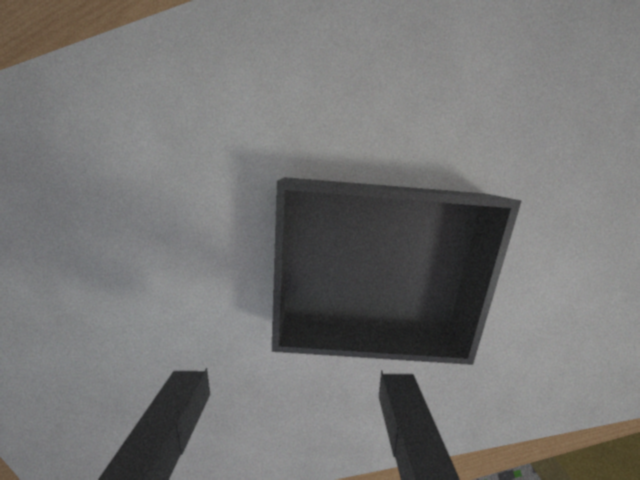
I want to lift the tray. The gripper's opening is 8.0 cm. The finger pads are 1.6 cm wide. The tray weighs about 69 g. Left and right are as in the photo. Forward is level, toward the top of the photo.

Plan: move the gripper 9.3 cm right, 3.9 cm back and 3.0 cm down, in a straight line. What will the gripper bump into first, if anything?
Nothing

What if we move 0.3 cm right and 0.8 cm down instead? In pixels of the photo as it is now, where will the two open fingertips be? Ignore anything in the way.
(221, 369) and (382, 371)

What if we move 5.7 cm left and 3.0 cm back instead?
(102, 430) and (262, 432)

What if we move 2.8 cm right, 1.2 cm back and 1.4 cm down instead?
(274, 379) and (424, 381)

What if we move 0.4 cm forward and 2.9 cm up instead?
(176, 435) and (397, 437)

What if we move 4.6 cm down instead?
(237, 323) and (363, 325)

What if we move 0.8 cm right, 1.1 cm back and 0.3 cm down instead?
(229, 394) and (392, 396)

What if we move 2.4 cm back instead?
(215, 420) and (376, 422)

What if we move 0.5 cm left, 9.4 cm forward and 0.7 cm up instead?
(154, 177) and (388, 181)
